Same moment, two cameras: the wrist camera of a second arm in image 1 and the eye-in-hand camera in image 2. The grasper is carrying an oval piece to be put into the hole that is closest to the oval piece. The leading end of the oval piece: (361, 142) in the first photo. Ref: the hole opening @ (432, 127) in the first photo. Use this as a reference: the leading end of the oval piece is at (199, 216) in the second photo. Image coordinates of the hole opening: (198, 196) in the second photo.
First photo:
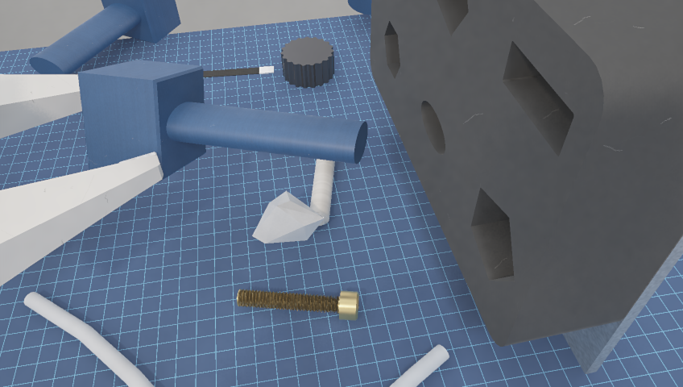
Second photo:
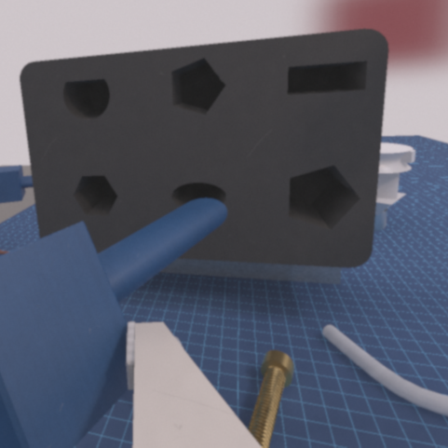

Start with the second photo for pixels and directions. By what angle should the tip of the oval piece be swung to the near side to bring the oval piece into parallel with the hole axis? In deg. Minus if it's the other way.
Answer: -7

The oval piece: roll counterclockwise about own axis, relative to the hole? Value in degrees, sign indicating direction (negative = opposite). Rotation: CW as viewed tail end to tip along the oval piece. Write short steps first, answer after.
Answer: Across its tip, its midline runs from (192, 200) to (206, 232)
Matched to the hole, that would run from (199, 200) to (200, 232)
So it's rolled about 26° counterclockwise
Answer: +26

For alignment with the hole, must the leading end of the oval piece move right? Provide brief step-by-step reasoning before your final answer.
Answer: Tip at (199, 216), hole at (198, 196)
Gap along the axis ≈ 30.3 mm
Pushed straight in, it lands at (203, 196)
Its miss has a component of 4.5 px right
Scale that way ≈ 1.91 px/mm
Offset = 4.5 / 1.91 = 2.4 mm
Answer: no

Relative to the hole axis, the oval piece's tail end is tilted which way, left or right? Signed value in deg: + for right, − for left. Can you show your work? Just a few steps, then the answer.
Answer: Tip at (199, 216)
50 mm back along its center line: (129, 262)
If it were straight, that would be at (189, 270)
The difference has a component of 62.2 px left
At about 3.02 px/mm, that's 62.2 / 3.02 = 20.6 mm
Its tail end leans asin(20.6 / 50) = 24° that way, so its tip points right
Answer: -24

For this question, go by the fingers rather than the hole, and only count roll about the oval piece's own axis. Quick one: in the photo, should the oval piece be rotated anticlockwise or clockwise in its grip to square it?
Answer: It should be rotated clockwise in its grip.

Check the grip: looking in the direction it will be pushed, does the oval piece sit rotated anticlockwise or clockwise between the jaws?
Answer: It sits rotated anticlockwise between the jaws.
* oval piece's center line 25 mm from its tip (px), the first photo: (300, 135)
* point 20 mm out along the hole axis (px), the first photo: (384, 134)
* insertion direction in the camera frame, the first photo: [0.98, -0.17, 0.13]
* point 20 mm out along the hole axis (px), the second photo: (195, 208)
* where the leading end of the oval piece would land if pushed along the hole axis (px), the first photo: (434, 130)
